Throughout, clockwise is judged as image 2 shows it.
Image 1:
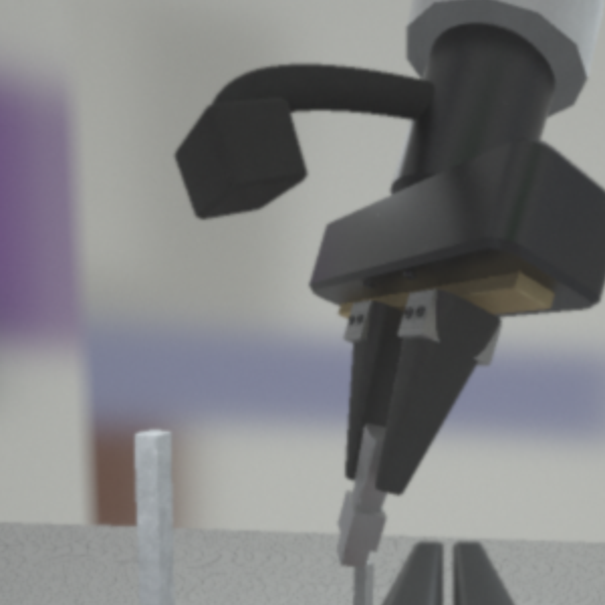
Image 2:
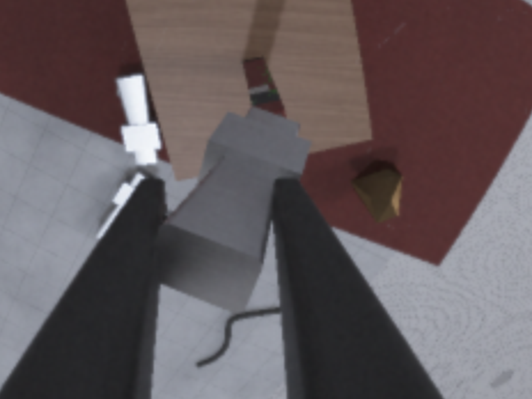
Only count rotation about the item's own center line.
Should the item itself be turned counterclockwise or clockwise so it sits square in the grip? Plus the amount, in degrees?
counterclockwise, 14°
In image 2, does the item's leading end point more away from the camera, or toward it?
away
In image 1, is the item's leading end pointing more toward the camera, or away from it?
away
